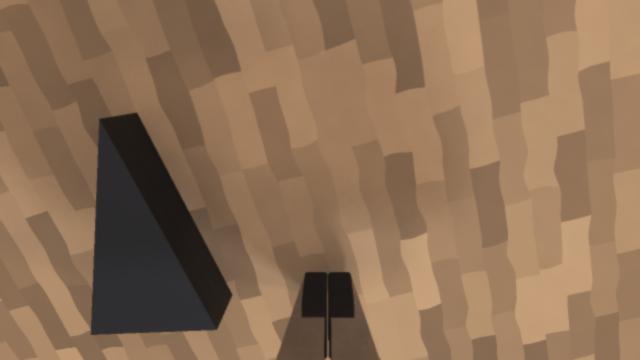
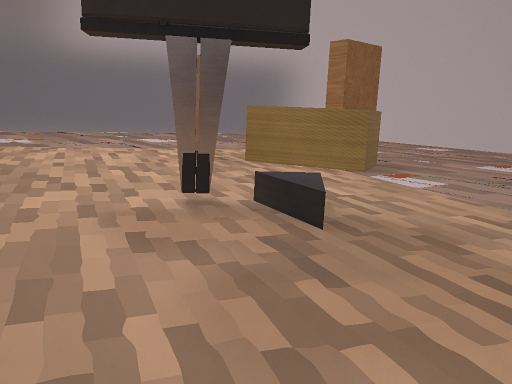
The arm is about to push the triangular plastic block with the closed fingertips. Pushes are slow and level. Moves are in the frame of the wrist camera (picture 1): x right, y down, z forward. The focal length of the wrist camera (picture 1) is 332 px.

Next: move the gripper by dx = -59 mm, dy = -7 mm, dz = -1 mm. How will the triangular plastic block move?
It slides, and turns clockwise by about 45° (seen from above).

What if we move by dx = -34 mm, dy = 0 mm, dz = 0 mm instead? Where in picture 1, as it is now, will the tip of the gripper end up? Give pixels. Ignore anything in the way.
(221, 289)
